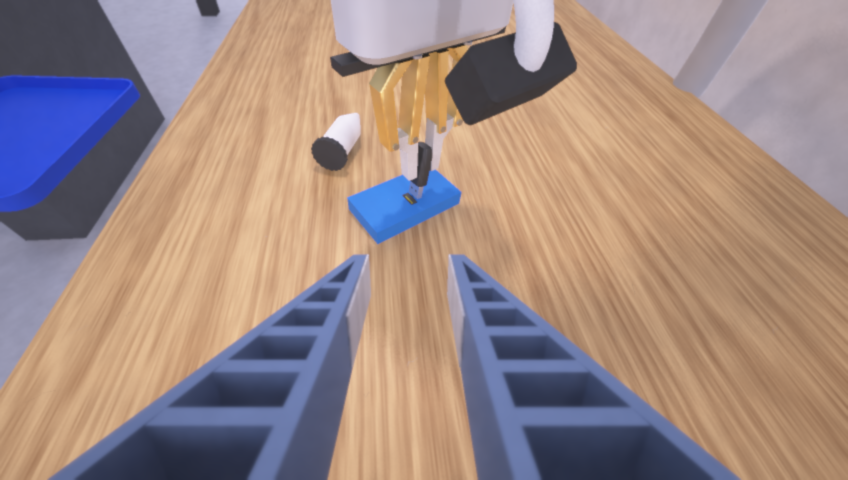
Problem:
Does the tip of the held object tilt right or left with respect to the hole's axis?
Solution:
left
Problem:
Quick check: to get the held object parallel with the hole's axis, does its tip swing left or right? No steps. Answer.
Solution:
right
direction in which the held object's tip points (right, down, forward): [-0.16, 0.75, 0.64]
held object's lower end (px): [414, 194]
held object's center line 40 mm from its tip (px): [423, 148]
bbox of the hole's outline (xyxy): [402, 192, 417, 204]
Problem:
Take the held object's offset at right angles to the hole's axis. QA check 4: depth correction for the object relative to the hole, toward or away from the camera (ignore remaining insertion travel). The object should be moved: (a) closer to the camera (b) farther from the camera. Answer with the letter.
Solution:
a
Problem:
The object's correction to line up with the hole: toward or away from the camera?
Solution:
Toward
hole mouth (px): [409, 198]
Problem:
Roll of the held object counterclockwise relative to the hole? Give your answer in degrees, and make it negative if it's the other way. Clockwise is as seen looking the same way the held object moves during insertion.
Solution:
-1
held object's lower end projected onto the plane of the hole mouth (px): [414, 196]
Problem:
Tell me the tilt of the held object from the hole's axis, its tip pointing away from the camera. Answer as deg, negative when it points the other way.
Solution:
-11
